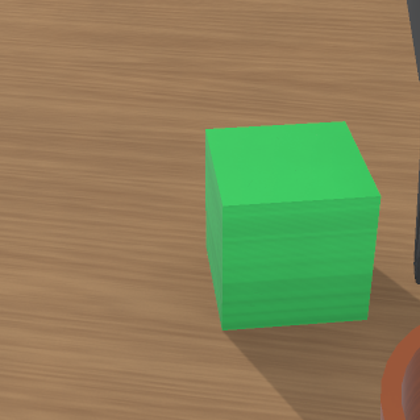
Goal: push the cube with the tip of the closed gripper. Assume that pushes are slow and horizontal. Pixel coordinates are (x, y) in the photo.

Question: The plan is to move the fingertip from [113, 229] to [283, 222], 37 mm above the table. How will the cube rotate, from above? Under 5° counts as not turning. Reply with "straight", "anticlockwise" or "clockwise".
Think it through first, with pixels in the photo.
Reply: In the photo, it goes mostly right.
The center of mass is at [285, 223]. Projected to the push's height, it's at [286, 192].
The push's line passes below the center of mass.
Pushing right, below the center of mass, turns it counterclockwise.
Answer: anticlockwise
